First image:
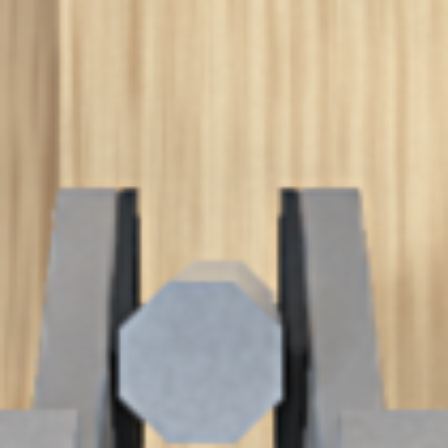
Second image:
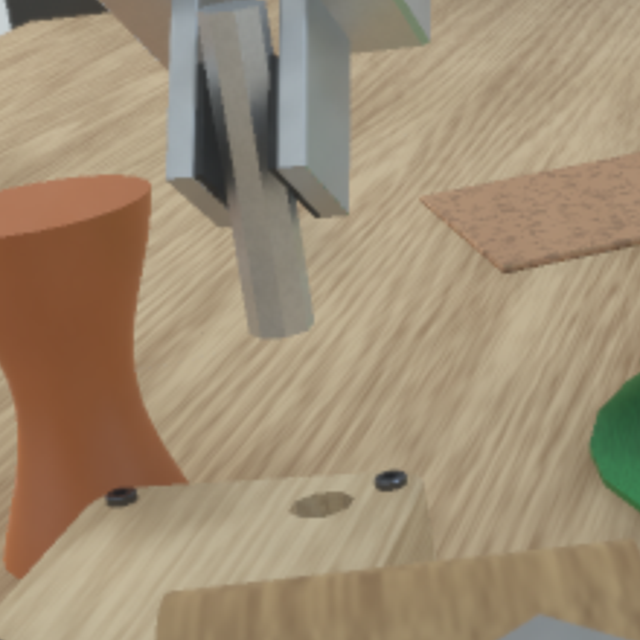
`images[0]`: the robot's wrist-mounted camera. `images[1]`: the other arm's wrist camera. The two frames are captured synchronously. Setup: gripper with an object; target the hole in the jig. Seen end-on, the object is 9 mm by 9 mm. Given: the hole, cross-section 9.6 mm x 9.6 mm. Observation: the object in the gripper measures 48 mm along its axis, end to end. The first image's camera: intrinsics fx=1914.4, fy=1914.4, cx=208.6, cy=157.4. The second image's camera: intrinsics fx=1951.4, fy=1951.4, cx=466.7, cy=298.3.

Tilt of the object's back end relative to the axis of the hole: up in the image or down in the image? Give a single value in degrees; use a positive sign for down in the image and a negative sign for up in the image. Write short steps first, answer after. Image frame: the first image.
Leading end at [218, 316]
30 mm back along its center line: [208, 341]
If it were straight, that would be at [220, 348]
The difference has a component of 6.8 px up in the image
At about 15.44 px/mm, that's 6.8 / 15.44 = 0.4 mm
Its back end leans asin(0.4 / 30) = 1° that way, so its leading end points down in the image
Answer: -1
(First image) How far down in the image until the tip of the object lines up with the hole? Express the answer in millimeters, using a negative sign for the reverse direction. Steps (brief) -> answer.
Leading end at [218, 316], hole at [218, 333]
Gap along the axis ≈ 29.8 mm
Pushed straight in, it lands at [217, 294]
Its miss has a component of 39.0 px up in the image
Scale that way ≈ 10.42 px/mm
Offset = 39.0 / 10.42 = 3.7 mm
Answer: 3.7
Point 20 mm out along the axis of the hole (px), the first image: [219, 352]
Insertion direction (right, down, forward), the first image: [0.00, 0.01, 1.00]
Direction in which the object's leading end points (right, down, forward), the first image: [0.03, 0.03, 1.00]
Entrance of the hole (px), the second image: [321, 504]
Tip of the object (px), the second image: [281, 328]
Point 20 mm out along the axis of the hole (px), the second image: [299, 382]
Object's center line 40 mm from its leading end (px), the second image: [239, 59]
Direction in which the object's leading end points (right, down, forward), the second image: [0.12, 0.94, 0.31]
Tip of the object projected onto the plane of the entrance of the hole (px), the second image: [315, 514]
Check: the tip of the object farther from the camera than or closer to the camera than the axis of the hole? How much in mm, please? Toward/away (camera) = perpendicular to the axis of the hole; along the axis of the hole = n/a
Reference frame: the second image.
Closer, 3.6 mm
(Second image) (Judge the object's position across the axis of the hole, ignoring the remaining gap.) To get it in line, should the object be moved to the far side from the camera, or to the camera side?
To the far side from the camera, 3.6 mm.
